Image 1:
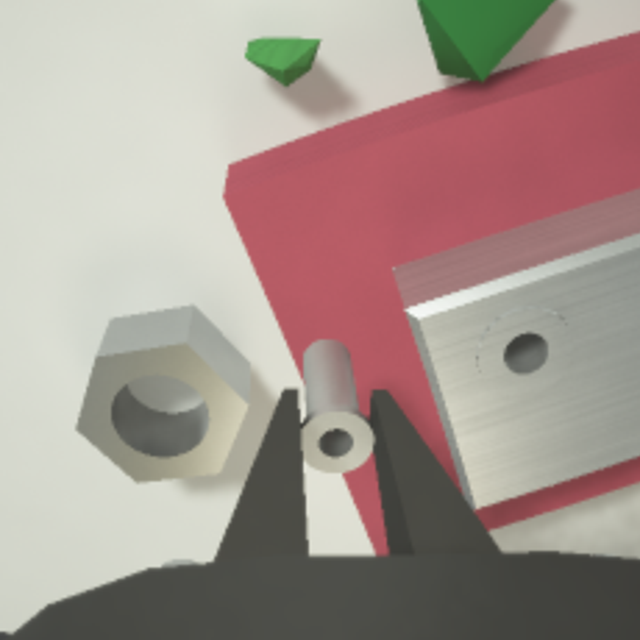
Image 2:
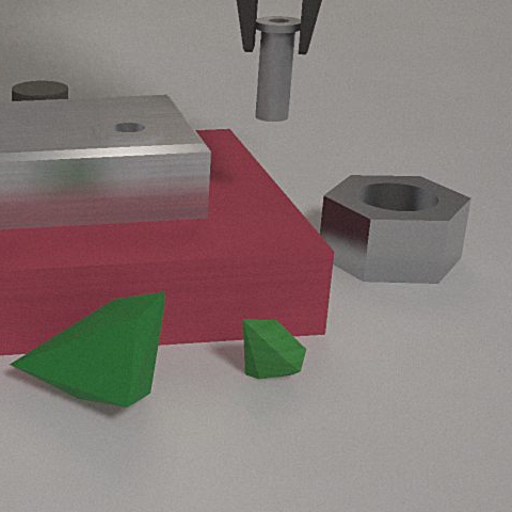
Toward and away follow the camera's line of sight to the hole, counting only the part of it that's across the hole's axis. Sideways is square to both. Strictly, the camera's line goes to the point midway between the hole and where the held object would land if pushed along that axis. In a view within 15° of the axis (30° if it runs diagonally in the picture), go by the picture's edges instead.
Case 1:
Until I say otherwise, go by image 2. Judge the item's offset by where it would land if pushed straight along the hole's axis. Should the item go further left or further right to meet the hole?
left
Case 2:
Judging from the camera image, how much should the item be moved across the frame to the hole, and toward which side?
39.7 mm toward the left
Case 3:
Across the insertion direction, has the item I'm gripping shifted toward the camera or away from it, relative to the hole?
It has shifted toward the camera.
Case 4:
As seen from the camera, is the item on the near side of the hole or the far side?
near
